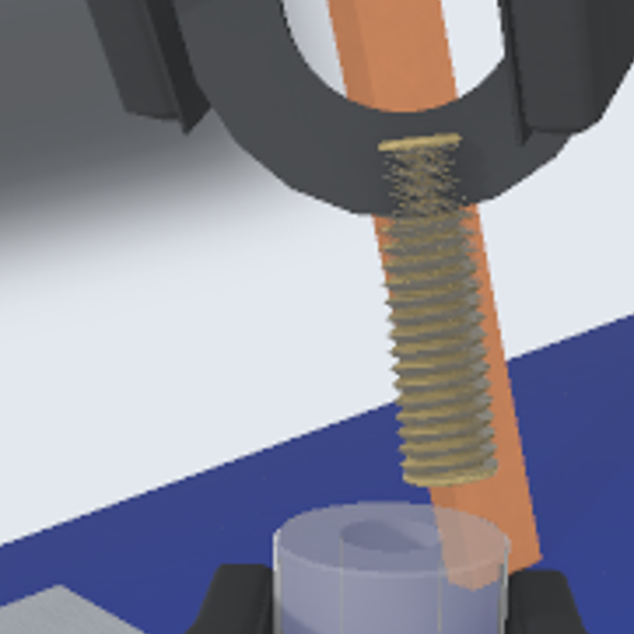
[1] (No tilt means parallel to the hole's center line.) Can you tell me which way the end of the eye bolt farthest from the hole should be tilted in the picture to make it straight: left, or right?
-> Right

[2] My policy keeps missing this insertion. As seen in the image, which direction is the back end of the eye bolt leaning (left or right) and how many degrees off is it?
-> Left, 7 degrees

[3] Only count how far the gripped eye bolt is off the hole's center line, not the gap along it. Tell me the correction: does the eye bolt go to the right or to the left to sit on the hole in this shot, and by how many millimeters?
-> To the left, 6 millimeters

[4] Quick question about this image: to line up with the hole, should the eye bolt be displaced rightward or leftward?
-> It should be displaced leftward.

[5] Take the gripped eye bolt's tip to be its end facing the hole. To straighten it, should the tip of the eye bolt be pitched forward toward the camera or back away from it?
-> The tip should be pitched back away from the camera.

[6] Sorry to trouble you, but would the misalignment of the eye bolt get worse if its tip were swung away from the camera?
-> No

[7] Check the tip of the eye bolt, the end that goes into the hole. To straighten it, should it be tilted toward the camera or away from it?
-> Away from it

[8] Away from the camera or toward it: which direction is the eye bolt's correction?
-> Toward the camera.

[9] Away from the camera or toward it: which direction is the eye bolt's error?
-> Away from the camera.

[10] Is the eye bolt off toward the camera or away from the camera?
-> away from the camera
